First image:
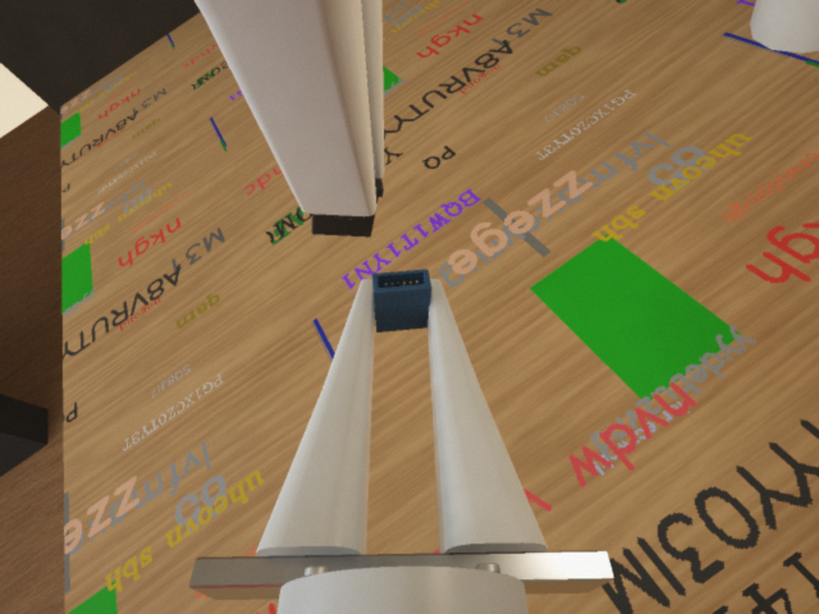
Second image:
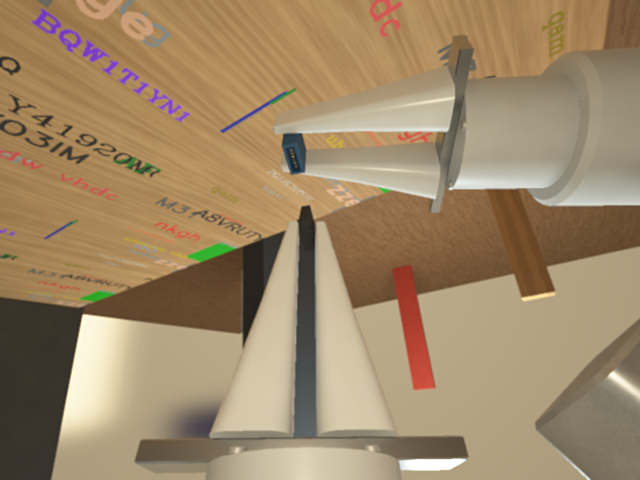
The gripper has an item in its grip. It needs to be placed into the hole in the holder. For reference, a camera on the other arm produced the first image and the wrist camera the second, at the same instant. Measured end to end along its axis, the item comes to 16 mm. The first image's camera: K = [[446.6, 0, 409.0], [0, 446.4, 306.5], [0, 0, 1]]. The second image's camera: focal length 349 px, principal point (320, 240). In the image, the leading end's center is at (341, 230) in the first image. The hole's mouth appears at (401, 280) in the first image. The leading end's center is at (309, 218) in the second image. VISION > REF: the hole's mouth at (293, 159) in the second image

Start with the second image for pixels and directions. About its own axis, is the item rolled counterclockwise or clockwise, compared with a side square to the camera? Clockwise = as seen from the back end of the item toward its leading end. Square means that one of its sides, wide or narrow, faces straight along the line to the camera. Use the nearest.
counterclockwise
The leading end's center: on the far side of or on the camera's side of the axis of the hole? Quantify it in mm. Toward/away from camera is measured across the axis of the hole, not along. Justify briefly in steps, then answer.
The second image: leading end at (309, 218), hole at (293, 159)
The first image: leading end at (341, 230), hole at (401, 280)
Let g be the gap along the axis, d the offset away from the second image's camera, and s the offset to the right in the second image
s ≈ 9.7 mm
In the second image it looks 27.3 mm out along the axis: 0.55 g + 0.84 d - 0.04 s = 27.3
In the first image it looks -15.6 mm across the axis (right is positive): -0.99 d - 0.17 s = -15.6
Solving: g = 28.8 mm, d = 14.1 mm
Final answer: far side, 14.1 mm
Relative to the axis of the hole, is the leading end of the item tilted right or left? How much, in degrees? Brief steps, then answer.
Leading end at (309, 218)
10 mm back along its center line: (307, 229)
If it were straight, that would be at (308, 232)
The difference has a component of 1.6 px left
At about 2.11 px/mm, that's 1.6 / 2.11 = 0.8 mm
Its back end leans asin(0.8 / 10) = 5° that way, so its leading end points right
Final answer: right, 5°
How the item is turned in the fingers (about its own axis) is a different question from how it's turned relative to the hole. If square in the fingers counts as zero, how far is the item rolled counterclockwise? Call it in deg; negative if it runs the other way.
14
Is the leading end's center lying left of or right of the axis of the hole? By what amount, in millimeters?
right, 9.7 mm
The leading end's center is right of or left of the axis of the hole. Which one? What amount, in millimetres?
right, 9.7 mm
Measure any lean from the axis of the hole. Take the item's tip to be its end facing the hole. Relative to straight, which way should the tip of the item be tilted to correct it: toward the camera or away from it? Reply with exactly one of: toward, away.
toward
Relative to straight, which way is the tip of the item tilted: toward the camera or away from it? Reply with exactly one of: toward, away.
away
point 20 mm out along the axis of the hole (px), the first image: (401, 235)
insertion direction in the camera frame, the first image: [-0.02, 0.58, 0.81]
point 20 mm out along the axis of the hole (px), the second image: (291, 182)
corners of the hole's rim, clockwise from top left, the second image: (285, 148), (294, 146), (301, 171), (292, 172)
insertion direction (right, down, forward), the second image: [0.00, -0.72, 0.70]
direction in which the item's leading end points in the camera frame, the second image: [0.06, -0.58, 0.81]
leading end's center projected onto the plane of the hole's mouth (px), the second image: (310, 183)
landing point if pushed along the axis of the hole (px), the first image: (351, 297)
